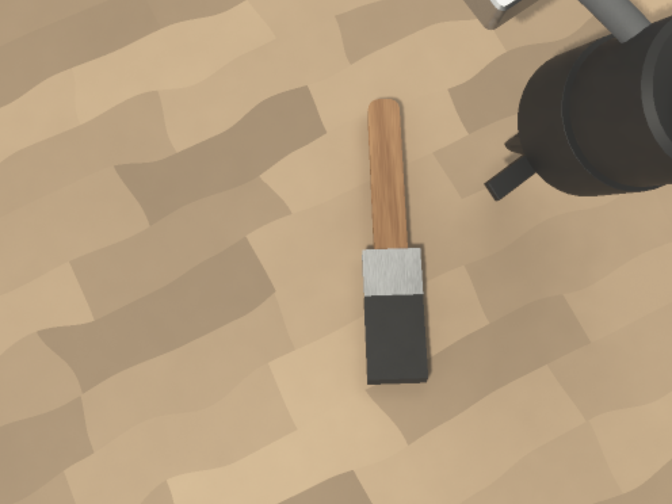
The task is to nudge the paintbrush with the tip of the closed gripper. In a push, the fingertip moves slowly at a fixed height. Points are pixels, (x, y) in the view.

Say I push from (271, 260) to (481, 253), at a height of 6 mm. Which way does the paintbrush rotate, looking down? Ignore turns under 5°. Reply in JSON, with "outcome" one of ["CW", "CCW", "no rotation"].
{"outcome": "CCW"}
